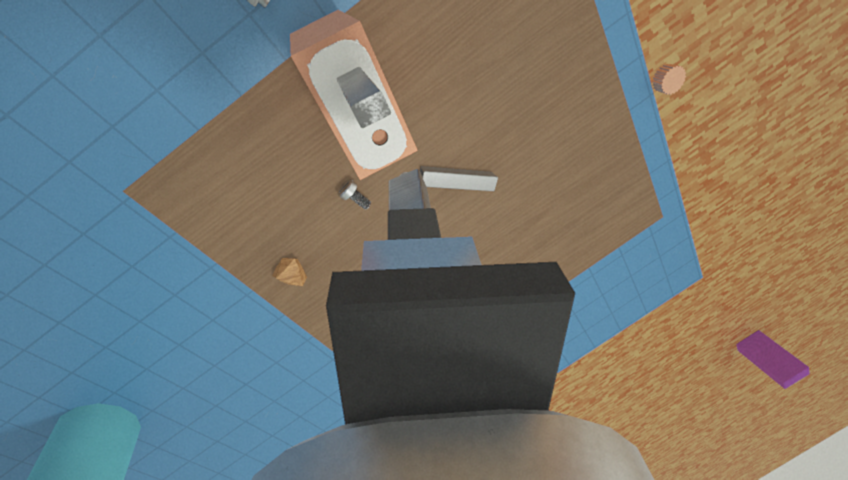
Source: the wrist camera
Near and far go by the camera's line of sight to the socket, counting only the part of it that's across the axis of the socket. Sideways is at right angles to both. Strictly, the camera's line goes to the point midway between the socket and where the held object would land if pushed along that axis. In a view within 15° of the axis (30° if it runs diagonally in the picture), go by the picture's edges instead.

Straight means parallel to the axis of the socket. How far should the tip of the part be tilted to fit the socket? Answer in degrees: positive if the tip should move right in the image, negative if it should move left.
-9.9°
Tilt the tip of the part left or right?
Left
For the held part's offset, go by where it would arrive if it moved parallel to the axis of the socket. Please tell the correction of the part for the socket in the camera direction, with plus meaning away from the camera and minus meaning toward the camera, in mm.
+1.5 mm
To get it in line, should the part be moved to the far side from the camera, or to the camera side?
To the far side from the camera, 1.5 mm.
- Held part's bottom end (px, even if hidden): x=407, y=180
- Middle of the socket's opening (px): x=380, y=137
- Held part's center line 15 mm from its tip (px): x=408, y=194
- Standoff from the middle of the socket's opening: 0.0693 m
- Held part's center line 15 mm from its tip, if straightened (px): x=415, y=193
